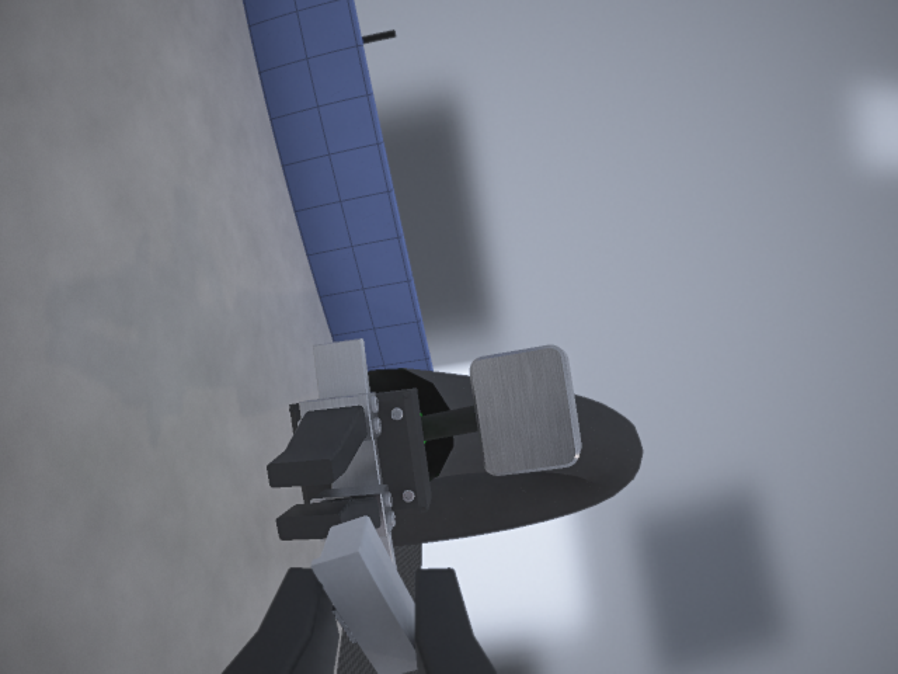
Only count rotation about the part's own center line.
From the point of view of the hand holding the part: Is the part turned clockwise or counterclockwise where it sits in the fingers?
Counterclockwise

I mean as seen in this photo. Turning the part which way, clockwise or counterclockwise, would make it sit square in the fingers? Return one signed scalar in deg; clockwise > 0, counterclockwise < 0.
20

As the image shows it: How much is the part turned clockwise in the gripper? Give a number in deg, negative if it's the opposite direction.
-20

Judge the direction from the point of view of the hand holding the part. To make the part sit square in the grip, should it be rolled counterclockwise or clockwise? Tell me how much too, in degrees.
20° clockwise
